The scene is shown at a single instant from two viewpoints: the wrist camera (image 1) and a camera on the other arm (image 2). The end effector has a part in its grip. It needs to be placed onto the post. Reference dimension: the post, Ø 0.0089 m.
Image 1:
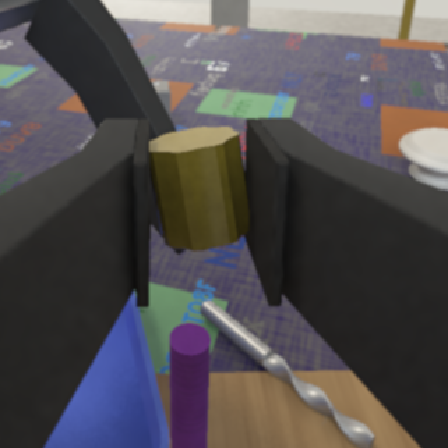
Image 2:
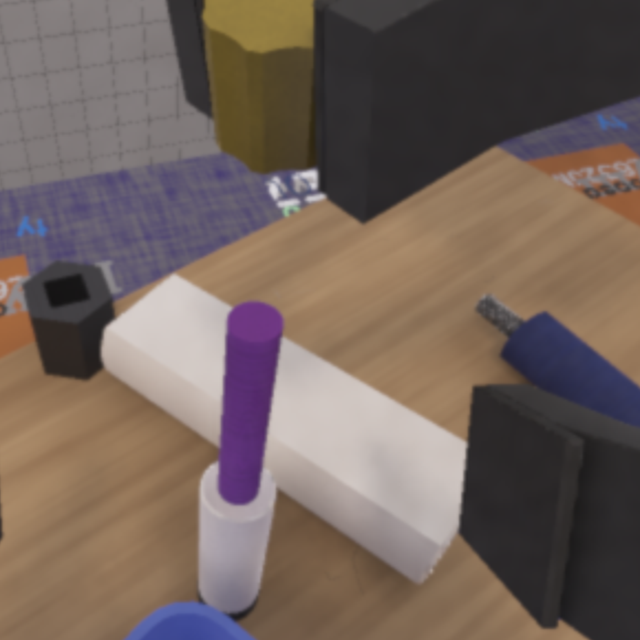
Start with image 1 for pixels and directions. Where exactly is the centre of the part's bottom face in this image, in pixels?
(206, 231)
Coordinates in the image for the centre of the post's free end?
(189, 338)
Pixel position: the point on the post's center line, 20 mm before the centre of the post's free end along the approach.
(190, 265)
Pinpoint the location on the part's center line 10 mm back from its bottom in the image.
(197, 180)
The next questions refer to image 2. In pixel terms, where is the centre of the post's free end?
(255, 321)
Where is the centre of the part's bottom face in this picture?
(281, 121)
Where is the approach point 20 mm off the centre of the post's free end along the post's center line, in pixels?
(265, 215)
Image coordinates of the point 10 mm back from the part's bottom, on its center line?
(282, 55)
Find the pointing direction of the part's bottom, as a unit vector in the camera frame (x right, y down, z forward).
[0.13, 0.38, 0.92]
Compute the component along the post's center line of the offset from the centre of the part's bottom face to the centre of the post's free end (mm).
30.9 mm
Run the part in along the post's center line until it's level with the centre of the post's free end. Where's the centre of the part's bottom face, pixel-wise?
(261, 302)
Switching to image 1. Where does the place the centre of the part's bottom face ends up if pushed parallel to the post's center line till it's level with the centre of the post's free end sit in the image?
(203, 351)
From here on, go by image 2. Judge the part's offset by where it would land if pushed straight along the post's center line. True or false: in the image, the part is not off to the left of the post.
True
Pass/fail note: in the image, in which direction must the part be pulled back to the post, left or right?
Left
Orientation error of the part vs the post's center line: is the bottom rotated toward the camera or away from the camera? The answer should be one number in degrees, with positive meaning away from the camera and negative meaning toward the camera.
16
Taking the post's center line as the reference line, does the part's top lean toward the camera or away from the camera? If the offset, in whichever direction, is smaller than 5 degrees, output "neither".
toward
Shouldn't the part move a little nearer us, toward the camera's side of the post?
Yes
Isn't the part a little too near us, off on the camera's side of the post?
No
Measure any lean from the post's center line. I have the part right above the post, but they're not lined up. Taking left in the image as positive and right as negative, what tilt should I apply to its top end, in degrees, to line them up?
-4°
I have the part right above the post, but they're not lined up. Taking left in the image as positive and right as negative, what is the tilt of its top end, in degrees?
4°
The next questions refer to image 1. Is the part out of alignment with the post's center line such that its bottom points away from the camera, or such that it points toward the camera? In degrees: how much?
toward, 14 degrees
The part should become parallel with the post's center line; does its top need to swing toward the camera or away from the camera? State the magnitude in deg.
toward, 14 degrees
